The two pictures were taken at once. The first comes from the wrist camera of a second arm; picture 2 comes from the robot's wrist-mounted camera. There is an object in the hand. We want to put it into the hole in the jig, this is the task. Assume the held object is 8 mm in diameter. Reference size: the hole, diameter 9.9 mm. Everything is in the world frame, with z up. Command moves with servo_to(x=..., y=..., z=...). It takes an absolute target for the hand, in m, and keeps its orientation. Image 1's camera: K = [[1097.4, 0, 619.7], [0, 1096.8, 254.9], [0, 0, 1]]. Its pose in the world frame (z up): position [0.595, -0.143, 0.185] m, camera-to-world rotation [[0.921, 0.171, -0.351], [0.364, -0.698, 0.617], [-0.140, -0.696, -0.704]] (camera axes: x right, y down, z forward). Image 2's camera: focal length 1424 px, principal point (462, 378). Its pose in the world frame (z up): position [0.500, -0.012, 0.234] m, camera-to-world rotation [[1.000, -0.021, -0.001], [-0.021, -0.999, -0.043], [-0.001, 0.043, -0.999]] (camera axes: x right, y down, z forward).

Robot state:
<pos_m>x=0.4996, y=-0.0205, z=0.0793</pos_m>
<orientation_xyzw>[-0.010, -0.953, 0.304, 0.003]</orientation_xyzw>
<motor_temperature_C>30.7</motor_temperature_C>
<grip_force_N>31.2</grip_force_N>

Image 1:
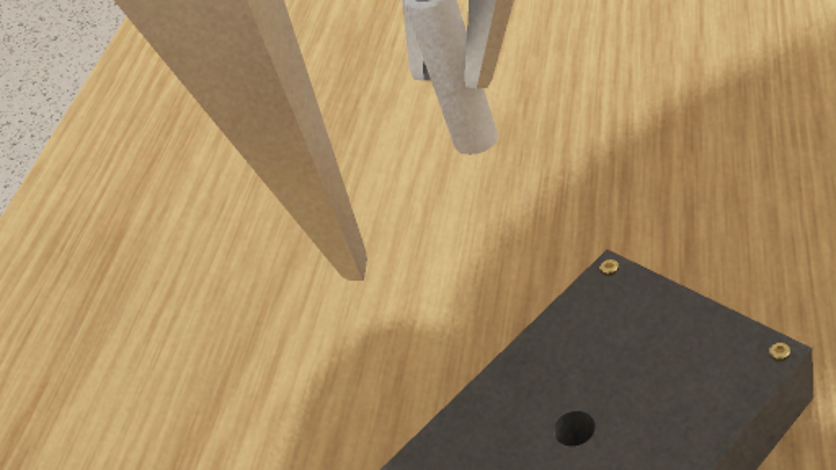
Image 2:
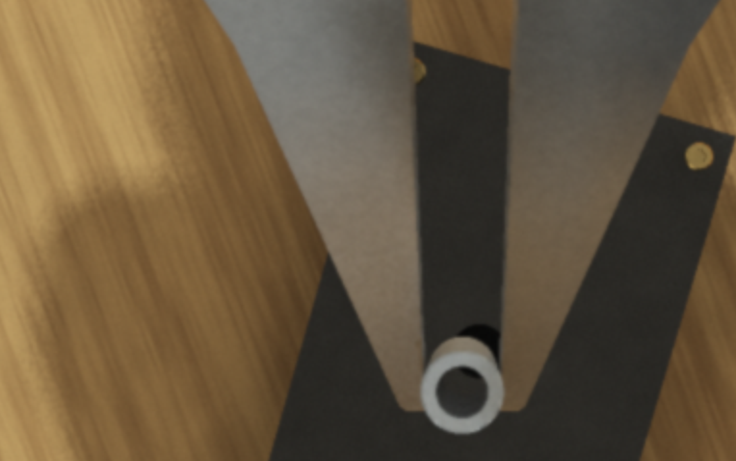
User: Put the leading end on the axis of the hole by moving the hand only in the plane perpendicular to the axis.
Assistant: servo_to(x=0.5026, y=-0.0203, z=0.0793)
